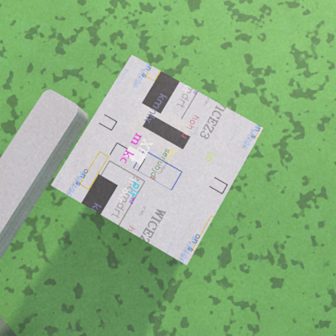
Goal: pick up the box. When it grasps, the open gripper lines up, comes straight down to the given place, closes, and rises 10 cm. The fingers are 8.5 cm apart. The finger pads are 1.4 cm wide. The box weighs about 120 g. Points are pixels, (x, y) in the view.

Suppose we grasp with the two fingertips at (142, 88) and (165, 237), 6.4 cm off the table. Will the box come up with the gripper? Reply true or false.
false
